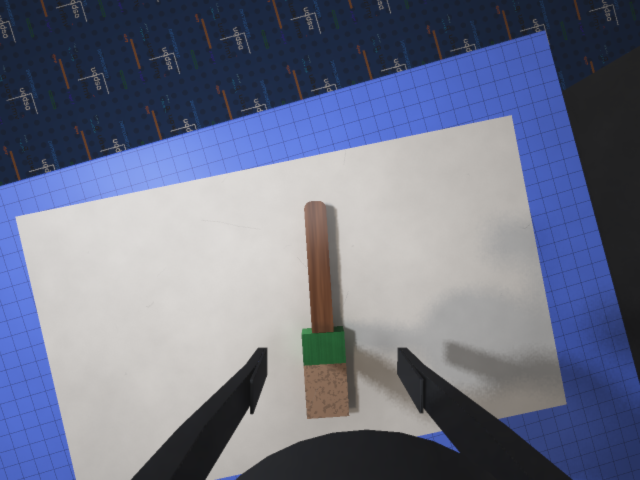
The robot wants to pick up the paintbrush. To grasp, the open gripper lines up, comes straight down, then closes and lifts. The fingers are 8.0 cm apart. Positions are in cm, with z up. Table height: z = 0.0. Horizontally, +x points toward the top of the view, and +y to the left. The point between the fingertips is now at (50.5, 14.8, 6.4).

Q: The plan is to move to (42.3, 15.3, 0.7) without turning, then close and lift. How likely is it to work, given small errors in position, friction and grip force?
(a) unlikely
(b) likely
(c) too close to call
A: a

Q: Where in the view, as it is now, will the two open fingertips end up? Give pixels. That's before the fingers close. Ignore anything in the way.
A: (275, 424) and (369, 424)
